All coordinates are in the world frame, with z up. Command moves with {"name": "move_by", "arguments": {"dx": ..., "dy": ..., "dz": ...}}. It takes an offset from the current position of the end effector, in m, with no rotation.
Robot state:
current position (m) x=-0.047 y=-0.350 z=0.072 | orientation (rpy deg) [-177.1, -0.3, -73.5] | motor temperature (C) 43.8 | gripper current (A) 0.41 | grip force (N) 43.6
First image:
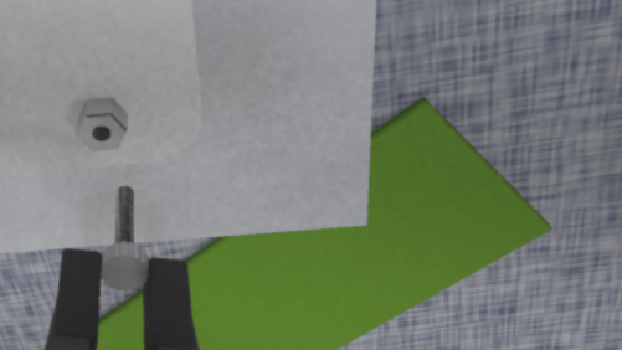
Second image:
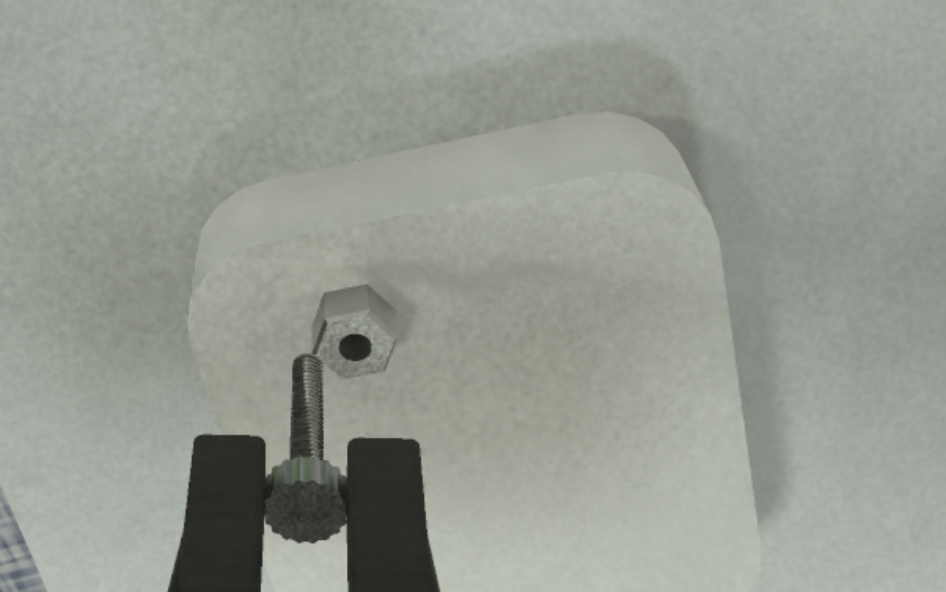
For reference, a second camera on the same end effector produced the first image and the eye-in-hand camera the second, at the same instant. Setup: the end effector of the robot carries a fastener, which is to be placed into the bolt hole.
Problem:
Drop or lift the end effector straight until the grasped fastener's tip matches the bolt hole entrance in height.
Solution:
{"name": "move_by", "arguments": {"dx": 0.000, "dy": 0.000, "dz": -0.009}}
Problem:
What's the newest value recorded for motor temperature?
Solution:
43.8 C
